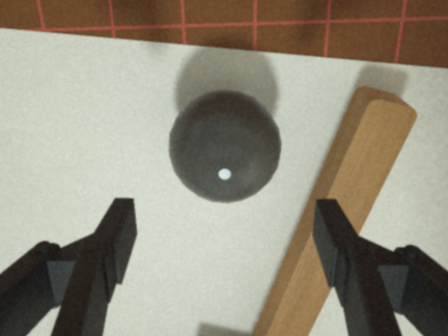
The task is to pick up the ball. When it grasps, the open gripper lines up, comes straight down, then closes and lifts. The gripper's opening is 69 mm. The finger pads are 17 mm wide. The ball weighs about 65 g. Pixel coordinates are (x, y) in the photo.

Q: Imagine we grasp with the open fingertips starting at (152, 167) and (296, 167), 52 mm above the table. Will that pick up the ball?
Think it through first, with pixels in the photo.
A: Way in: clear.
The fingers overlap it by 7 mm from their tips.
They meet a corner or a slope.
That's too steep for friction to hold.
Answer: No.
